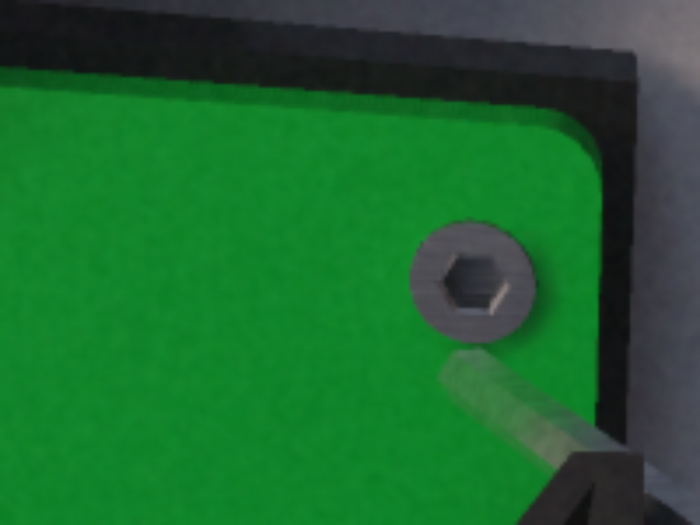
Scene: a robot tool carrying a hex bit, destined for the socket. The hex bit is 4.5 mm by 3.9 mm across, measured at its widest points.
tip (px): x=465, y=374
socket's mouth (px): x=472, y=284
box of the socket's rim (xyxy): [443, 257, 501, 310]
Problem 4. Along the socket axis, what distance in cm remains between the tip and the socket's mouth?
Hard to tell from nearly end-on: roughly 0.50 to 2.10 cm. A side view would settle it.
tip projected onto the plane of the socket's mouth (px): x=482, y=316
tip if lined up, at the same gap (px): x=454, y=338
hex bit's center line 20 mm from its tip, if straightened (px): x=438, y=465
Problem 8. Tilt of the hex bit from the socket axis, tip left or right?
left
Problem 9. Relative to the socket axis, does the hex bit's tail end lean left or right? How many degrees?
27° right
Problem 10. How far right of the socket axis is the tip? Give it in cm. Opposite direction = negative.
0.05
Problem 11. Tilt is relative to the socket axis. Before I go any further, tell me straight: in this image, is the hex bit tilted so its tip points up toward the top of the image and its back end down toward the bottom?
Yes
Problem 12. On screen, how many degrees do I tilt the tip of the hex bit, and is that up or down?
3°, down
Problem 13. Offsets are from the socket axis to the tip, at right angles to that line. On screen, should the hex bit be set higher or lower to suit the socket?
higher
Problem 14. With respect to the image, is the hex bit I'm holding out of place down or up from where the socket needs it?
down
